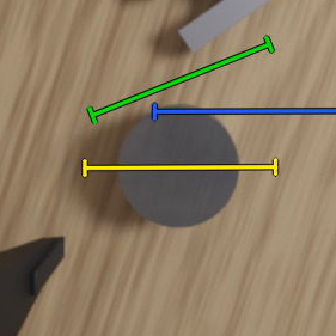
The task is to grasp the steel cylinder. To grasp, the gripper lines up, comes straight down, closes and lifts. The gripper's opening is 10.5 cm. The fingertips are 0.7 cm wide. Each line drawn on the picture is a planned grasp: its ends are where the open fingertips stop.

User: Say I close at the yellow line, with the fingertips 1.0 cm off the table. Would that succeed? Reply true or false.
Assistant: true
